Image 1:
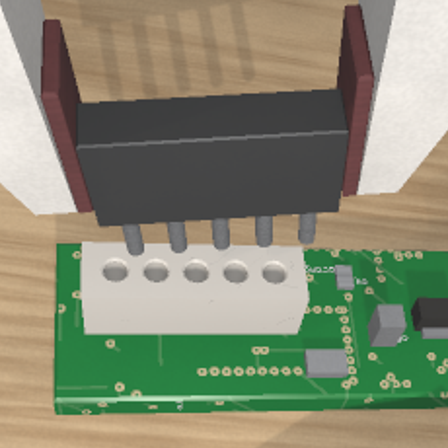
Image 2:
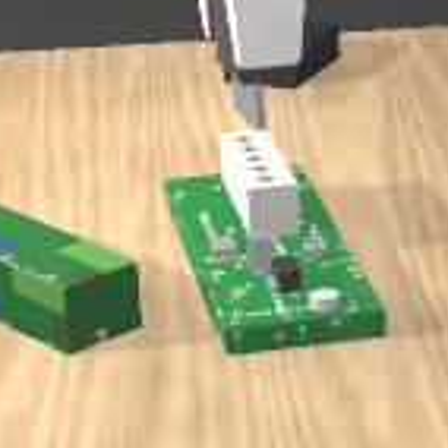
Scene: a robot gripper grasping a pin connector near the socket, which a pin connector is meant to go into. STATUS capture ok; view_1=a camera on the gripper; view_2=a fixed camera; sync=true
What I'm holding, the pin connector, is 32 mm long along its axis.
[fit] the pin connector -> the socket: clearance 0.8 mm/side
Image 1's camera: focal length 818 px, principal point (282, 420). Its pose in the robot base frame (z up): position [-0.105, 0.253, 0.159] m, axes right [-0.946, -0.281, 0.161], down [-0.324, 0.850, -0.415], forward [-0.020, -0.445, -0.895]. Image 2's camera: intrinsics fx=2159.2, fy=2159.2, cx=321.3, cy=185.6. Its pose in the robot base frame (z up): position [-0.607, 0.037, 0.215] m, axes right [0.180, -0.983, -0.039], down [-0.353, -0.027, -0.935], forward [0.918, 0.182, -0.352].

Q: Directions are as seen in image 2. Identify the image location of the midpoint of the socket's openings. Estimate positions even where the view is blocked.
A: (257, 157)
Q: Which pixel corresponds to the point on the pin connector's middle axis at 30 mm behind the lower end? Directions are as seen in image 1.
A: (212, 126)
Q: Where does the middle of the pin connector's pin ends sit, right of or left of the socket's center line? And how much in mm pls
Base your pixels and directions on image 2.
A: left, 1.6 mm
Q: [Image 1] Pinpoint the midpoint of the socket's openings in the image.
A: (196, 270)
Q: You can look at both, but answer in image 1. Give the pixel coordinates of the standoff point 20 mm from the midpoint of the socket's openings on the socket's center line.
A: (203, 206)
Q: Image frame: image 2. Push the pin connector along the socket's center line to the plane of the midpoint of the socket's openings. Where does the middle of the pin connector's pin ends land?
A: (251, 163)
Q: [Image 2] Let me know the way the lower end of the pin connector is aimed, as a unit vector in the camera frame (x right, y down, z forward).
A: [0.07, 0.97, 0.22]
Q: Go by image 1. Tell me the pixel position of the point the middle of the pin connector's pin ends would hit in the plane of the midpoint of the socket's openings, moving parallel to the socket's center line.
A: (215, 280)
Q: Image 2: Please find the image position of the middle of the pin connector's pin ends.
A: (249, 119)
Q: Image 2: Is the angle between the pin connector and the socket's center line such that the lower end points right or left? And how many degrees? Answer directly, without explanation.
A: right, 1°
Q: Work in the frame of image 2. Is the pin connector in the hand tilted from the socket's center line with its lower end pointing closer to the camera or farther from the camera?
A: closer
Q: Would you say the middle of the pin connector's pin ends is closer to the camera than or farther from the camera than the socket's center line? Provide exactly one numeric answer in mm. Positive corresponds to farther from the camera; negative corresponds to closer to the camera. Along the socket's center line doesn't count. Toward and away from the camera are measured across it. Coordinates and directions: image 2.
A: -4.1
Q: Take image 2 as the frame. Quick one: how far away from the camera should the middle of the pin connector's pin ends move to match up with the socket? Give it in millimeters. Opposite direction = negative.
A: +4.1
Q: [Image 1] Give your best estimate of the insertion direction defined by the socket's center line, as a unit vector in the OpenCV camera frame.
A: [-0.16, 0.42, 0.90]
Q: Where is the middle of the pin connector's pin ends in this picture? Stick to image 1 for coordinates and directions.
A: (221, 243)
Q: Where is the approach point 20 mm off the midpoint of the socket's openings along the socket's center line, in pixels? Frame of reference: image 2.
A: (253, 86)
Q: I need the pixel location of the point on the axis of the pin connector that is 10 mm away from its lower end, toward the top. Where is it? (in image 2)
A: (246, 81)
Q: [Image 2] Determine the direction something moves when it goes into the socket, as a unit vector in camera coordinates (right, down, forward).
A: [0.04, 0.94, 0.35]
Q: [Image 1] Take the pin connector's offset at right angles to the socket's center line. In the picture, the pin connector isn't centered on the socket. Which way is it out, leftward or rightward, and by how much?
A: Rightward, 4.1 mm
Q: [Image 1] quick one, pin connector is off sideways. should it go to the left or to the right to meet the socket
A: to the left
